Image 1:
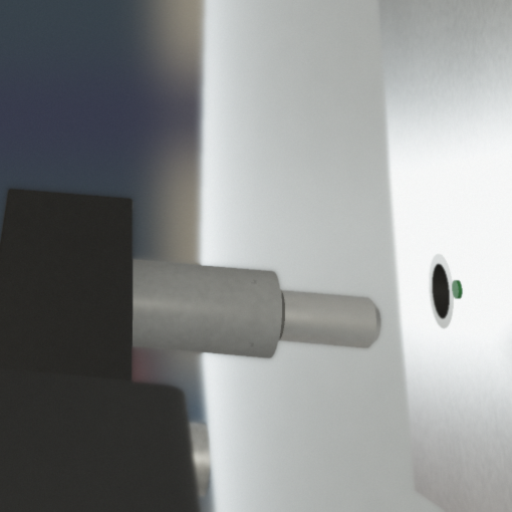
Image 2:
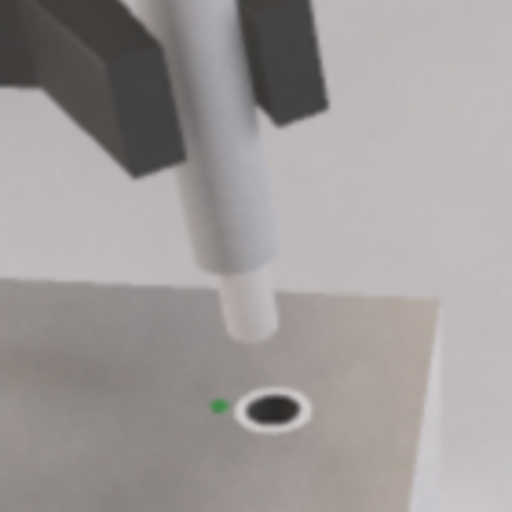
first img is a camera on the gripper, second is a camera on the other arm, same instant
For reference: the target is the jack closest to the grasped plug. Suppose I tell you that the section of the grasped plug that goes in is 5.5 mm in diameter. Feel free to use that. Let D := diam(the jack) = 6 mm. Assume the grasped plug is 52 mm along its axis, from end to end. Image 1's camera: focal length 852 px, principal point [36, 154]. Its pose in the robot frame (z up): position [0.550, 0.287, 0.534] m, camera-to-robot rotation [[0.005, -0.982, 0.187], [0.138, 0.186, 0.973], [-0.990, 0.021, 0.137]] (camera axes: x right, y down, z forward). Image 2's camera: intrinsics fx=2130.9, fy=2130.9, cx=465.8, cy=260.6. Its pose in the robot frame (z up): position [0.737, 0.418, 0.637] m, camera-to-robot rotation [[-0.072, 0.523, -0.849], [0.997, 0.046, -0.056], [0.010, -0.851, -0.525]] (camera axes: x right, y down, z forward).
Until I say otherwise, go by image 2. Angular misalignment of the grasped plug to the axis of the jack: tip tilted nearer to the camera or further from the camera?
further
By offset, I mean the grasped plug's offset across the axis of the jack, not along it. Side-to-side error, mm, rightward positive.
-1.6 mm
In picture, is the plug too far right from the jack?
No
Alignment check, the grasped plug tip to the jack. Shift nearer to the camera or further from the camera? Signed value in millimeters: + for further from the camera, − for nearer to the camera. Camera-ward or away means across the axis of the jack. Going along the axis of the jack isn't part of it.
-3.8
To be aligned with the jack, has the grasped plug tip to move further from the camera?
no
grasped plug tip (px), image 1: [374, 323]
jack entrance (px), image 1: [440, 291]
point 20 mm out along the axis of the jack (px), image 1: [252, 290]
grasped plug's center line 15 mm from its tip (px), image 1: [233, 311]
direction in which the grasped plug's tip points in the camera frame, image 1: [1.00, 0.08, -0.04]
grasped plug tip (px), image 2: [254, 331]
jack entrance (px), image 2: [273, 410]
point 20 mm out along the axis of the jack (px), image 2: [265, 250]
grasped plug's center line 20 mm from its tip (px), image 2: [222, 176]
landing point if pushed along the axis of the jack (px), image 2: [257, 390]
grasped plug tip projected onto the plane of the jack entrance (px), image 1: [450, 323]
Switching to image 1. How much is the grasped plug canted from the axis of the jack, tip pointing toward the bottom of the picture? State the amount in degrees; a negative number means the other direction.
+5
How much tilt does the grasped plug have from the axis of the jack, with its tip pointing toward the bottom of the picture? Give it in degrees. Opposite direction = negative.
+5
